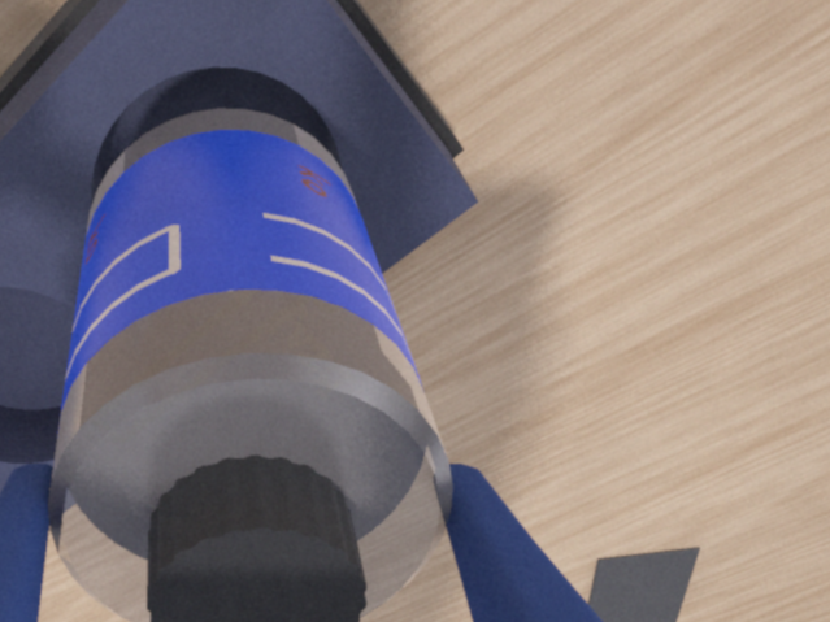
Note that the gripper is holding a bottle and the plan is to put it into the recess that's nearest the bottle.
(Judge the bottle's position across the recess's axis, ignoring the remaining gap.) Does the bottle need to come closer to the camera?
No.

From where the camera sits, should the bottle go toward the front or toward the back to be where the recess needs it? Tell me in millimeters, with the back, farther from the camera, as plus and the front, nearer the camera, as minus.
+1.8 mm

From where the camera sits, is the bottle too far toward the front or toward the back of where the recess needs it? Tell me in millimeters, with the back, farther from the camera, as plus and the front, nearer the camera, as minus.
-1.8 mm
